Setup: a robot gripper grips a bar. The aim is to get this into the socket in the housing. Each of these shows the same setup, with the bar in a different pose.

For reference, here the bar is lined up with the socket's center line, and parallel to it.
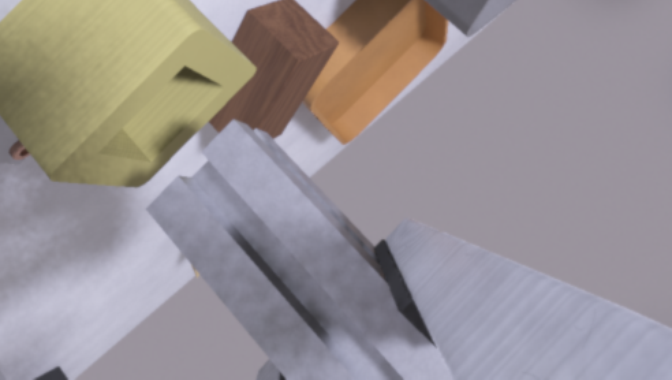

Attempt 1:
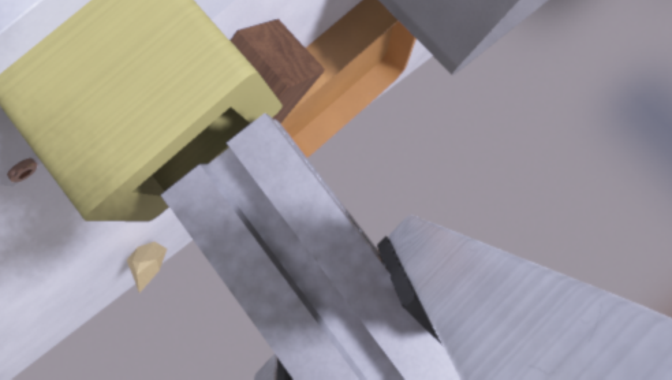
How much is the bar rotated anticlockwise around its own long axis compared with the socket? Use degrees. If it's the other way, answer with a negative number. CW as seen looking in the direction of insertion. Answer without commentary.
2
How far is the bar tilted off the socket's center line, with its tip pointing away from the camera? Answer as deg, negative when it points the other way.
-5
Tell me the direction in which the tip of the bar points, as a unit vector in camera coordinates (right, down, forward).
[-0.62, -0.77, 0.17]

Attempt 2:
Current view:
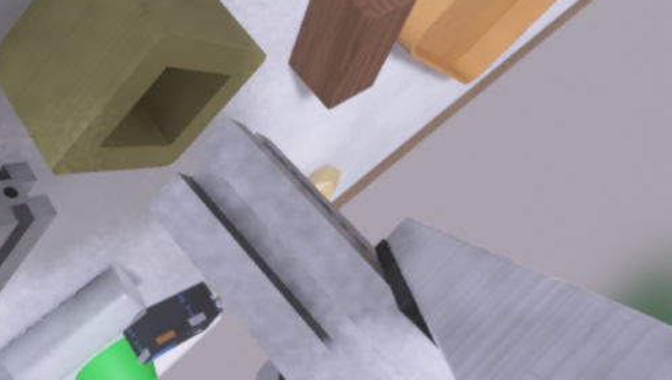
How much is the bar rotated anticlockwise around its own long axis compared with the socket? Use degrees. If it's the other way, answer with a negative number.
-15
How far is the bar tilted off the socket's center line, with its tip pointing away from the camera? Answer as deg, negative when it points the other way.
3
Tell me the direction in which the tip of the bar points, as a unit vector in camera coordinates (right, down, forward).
[-0.68, -0.62, 0.40]

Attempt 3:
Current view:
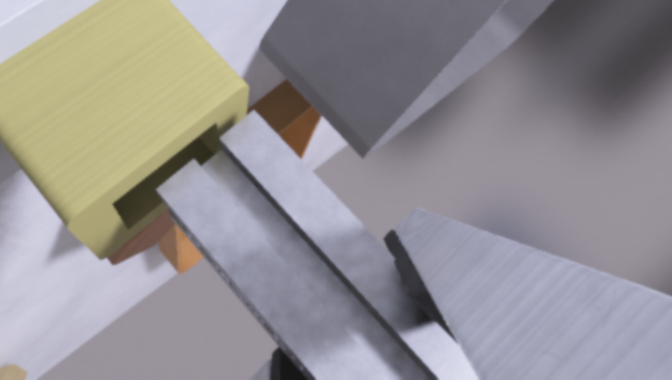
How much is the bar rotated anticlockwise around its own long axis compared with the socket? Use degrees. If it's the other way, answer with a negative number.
2
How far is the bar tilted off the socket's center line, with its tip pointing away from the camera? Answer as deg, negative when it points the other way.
4
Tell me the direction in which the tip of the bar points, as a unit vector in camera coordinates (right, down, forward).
[-0.69, -0.66, 0.29]
